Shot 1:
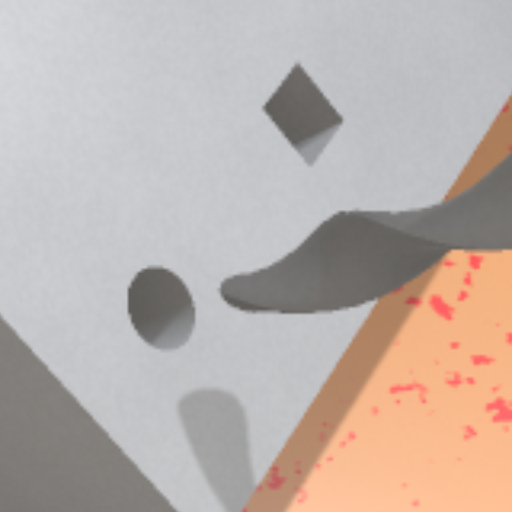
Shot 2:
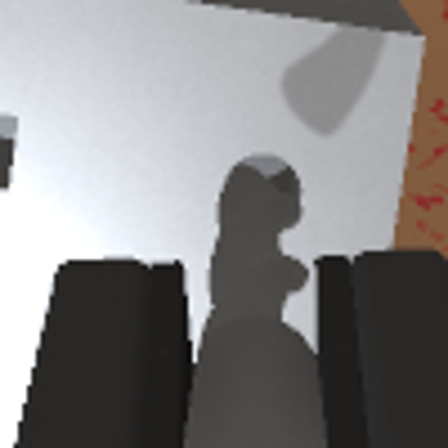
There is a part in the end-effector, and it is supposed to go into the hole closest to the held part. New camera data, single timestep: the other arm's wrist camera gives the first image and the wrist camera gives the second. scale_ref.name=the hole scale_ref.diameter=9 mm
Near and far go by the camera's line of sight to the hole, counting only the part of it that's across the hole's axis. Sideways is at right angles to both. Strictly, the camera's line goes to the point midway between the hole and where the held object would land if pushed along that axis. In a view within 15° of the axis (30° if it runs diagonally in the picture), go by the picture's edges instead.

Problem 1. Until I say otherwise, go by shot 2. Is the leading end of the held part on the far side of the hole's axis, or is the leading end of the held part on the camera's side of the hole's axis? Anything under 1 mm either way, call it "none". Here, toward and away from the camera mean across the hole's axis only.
camera's side

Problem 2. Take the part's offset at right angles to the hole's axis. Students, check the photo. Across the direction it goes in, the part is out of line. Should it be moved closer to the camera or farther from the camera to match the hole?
Farther

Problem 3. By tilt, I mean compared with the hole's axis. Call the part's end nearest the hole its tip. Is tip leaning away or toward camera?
away

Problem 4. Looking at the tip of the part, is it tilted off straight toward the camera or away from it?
Away
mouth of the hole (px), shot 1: [161, 308]
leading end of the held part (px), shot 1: [252, 293]
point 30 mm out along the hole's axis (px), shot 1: [373, 222]
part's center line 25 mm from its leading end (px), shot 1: [454, 221]
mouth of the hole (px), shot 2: [262, 191]
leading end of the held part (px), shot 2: [260, 197]
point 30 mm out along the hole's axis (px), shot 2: [264, 278]
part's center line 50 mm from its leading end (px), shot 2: [257, 365]
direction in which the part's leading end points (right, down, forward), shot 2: [0.06, -0.04, 1.00]
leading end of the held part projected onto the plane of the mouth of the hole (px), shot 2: [259, 170]
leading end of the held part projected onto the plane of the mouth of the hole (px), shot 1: [179, 321]

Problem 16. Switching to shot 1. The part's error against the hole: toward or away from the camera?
Away

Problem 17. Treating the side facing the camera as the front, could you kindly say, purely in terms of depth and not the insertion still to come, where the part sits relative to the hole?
Behind it

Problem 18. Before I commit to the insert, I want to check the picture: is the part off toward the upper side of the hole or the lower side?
It's off toward the lower side in the picture.

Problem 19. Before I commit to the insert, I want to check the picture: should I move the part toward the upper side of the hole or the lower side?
Move it toward the upper side in the picture.
